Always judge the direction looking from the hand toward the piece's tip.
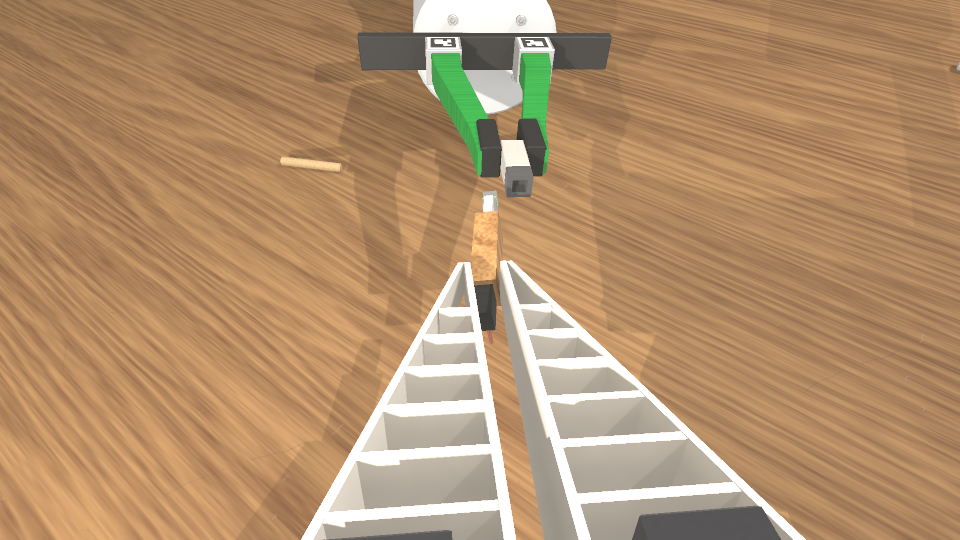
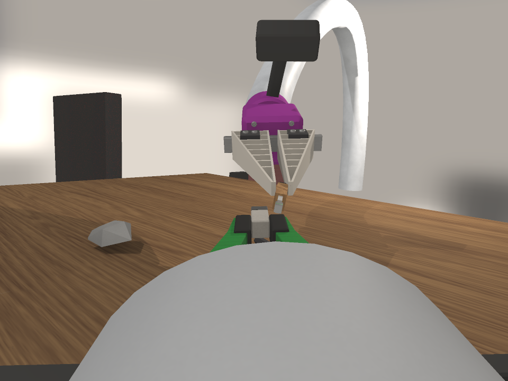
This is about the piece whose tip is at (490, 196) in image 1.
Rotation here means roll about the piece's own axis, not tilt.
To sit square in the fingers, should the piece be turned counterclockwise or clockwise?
clockwise
